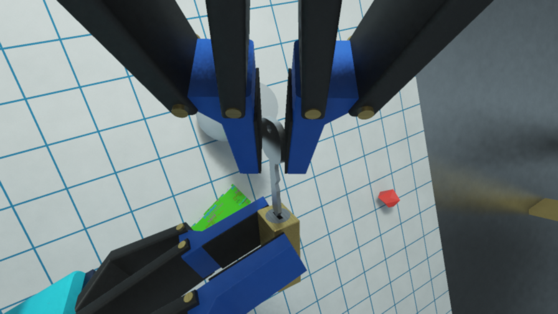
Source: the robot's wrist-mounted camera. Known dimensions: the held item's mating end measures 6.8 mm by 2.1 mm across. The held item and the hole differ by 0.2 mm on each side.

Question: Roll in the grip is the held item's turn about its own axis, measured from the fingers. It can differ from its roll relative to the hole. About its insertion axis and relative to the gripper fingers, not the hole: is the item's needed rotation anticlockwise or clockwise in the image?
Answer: clockwise
